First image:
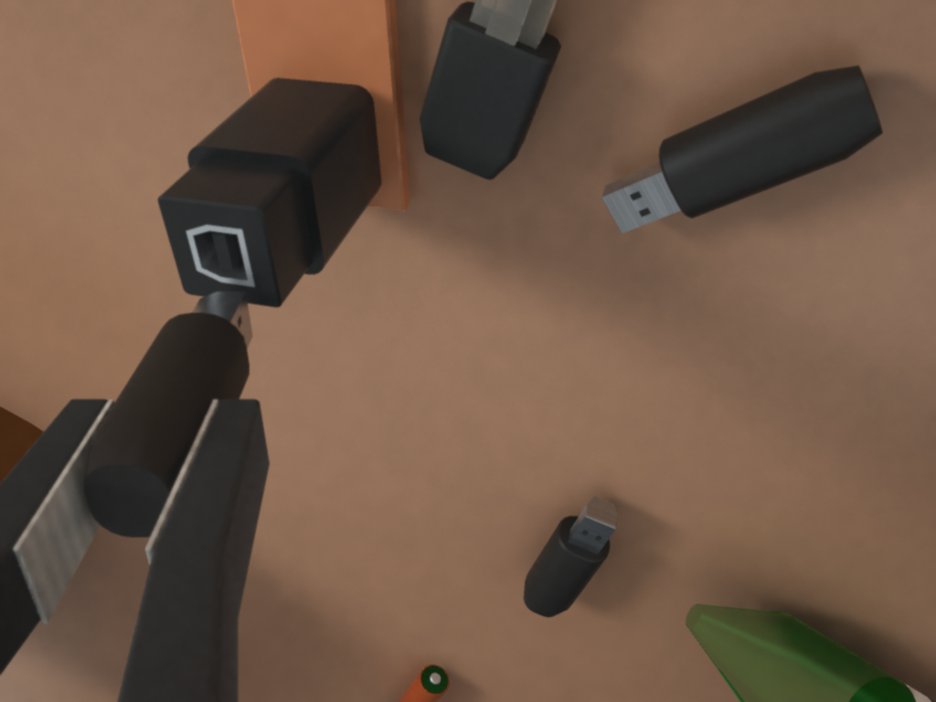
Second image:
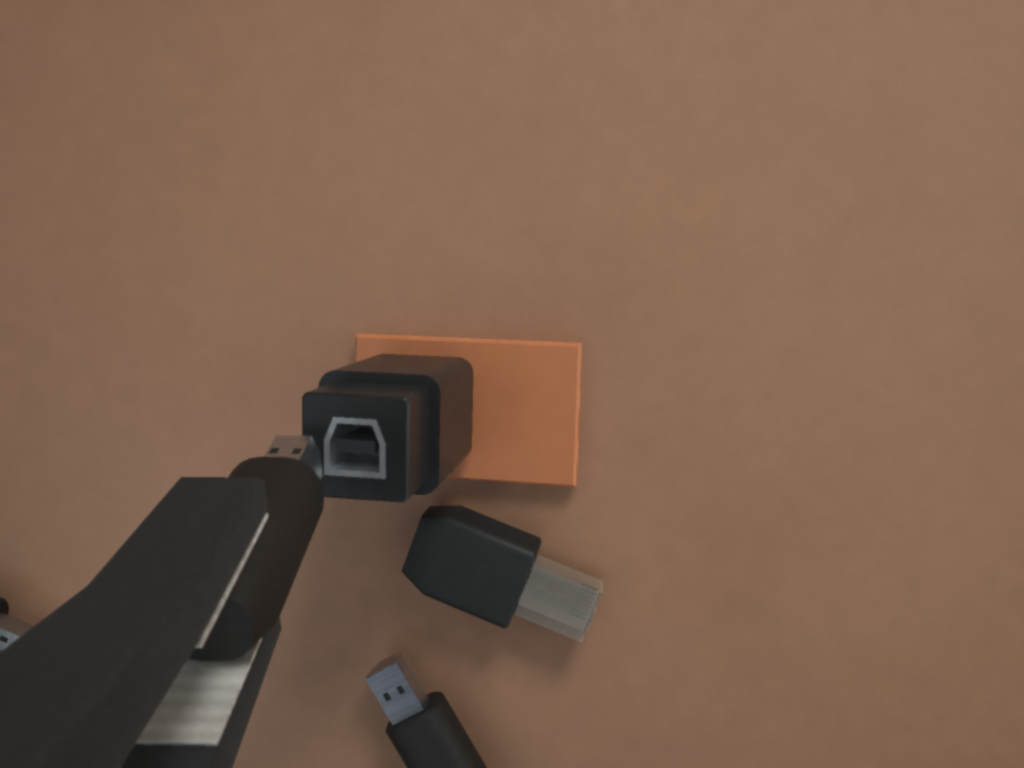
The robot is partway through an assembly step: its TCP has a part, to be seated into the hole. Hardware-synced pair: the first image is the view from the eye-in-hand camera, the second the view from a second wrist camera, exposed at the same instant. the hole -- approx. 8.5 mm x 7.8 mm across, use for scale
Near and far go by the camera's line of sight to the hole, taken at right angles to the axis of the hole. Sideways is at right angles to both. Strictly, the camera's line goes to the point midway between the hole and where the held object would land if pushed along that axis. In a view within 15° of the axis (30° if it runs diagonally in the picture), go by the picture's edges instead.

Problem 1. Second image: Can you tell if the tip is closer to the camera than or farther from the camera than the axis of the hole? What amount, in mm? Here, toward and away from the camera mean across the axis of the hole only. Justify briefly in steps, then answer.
The second image: tip at (296, 455), hole at (354, 447)
The first image: tip at (226, 313), hole at (220, 254)
Let g be the gap along the axis, d the offset away from the second image's camera, and s the offset downward in the second image
s ≈ -3.7 mm
In the second image it looks 8.4 mm out along the axis: 0.38 g + 0.93 d + 0.03 s = 8.4
In the first image it looks 6.4 mm out along the axis: 0.71 g + 0.18 d - 0.68 s = 6.4
Solving: g = 3.5 mm, d = 7.7 mm
So: Farther, 7.7 mm
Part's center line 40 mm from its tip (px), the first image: (141, 478)
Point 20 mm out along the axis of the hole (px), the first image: (150, 332)
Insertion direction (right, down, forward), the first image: [0.26, -0.62, 0.74]
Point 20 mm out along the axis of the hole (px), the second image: (308, 476)
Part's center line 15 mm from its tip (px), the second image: (272, 502)
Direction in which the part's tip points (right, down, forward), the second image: [0.02, -0.39, 0.92]
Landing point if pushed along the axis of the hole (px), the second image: (304, 450)
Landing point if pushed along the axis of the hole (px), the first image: (236, 300)

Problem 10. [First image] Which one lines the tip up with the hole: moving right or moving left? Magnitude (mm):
Left, 6.5 mm

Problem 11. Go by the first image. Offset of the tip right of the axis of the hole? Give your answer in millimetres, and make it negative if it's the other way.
6.5

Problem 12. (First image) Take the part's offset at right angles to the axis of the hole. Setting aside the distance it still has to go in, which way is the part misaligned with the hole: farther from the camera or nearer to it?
Farther

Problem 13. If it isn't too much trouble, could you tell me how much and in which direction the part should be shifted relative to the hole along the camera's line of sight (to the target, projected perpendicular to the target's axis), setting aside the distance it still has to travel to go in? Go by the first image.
5.7 mm toward the camera

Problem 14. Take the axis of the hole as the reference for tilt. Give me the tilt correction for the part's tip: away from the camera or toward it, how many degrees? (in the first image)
Toward the camera, 16°

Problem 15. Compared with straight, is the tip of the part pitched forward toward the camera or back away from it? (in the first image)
The tip is pitched back away from the camera.
